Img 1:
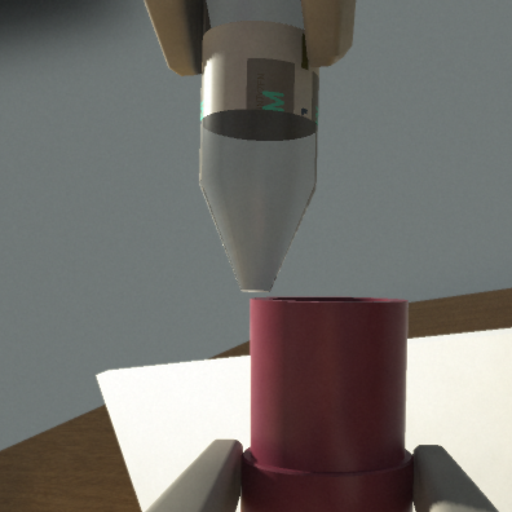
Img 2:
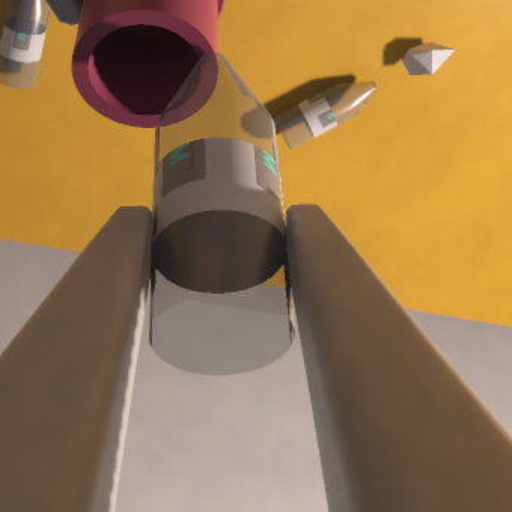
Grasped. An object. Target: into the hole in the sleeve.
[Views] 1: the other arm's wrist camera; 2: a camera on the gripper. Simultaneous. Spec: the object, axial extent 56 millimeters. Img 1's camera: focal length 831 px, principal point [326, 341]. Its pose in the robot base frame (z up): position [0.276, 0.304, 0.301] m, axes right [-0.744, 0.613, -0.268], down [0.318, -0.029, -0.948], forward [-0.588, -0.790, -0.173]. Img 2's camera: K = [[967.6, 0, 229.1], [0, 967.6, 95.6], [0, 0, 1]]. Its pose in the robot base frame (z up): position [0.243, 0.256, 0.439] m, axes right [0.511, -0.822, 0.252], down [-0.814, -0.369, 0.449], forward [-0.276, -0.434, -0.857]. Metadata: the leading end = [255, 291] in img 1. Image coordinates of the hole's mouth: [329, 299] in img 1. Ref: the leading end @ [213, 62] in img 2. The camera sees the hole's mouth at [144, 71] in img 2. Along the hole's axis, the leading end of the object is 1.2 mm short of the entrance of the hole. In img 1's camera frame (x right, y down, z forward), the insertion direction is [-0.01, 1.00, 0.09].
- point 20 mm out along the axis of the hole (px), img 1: [330, 178]
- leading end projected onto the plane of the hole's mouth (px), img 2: [213, 58]
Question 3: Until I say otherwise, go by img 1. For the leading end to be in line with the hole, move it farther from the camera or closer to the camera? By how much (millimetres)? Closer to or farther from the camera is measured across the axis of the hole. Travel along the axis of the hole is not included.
closer, 1.8 mm
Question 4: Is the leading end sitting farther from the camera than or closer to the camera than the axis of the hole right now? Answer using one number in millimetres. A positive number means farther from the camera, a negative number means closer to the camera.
1.8
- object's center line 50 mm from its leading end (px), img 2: [220, 299]
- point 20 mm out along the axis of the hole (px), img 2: [138, 143]
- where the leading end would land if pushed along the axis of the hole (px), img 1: [255, 298]
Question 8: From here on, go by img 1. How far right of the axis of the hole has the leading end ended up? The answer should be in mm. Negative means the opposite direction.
-12.5
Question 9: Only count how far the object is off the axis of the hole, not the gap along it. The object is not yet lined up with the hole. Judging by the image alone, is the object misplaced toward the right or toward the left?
Toward the left
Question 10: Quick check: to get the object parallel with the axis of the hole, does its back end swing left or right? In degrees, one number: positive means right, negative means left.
-1
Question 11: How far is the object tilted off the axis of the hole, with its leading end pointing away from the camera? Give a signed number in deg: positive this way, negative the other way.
-6
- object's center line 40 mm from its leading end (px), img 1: [261, 56]
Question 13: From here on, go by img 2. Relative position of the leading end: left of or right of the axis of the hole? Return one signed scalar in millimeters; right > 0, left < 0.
12.1
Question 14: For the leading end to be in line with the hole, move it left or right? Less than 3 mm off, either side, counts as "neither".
left
